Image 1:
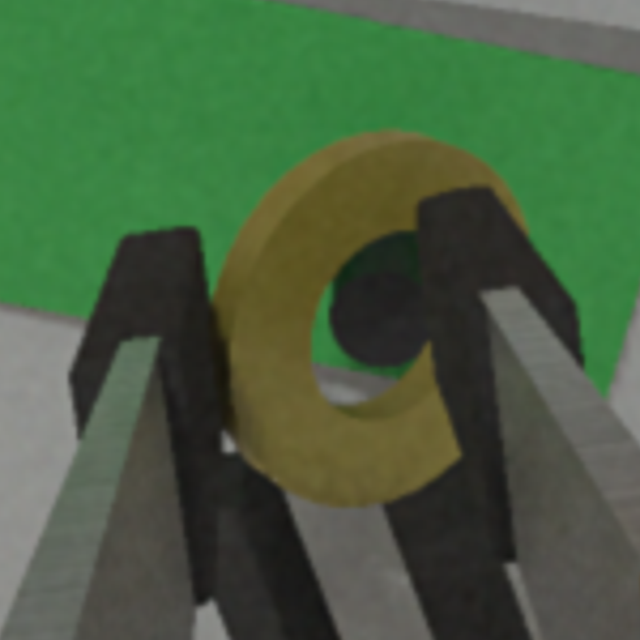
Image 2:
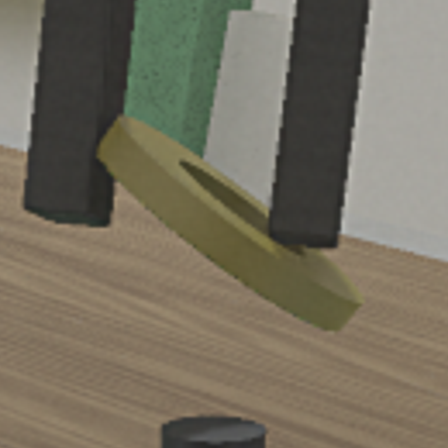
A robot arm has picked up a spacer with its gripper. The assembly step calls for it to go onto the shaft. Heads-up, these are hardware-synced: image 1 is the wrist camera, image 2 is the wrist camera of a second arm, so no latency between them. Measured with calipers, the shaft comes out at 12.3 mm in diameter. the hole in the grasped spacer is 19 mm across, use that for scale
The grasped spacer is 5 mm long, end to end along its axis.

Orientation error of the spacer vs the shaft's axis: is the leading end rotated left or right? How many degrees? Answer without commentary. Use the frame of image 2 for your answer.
Left, 36°
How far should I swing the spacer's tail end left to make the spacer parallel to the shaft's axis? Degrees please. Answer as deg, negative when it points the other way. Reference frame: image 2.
+36
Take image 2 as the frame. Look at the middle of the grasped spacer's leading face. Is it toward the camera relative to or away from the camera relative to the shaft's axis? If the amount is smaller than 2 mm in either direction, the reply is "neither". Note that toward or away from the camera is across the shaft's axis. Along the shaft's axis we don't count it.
Away
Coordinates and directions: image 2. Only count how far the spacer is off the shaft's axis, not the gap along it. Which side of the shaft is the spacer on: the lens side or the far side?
the far side
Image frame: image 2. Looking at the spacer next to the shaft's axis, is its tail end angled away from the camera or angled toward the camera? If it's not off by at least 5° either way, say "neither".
neither
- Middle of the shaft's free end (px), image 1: (383,320)
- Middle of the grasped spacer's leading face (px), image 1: (364,311)
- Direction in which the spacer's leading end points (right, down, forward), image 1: [-0.56, -0.17, 0.81]
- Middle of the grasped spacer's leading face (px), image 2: (219,238)
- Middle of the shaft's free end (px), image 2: (212,428)
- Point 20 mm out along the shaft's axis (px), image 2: (215,255)
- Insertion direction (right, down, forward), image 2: [0.02, 0.96, 0.29]
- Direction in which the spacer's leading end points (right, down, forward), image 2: [-0.57, 0.75, 0.34]
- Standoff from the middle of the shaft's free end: 20 mm
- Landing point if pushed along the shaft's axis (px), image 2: (216,403)
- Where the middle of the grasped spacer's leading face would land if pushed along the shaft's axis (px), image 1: (364,223)
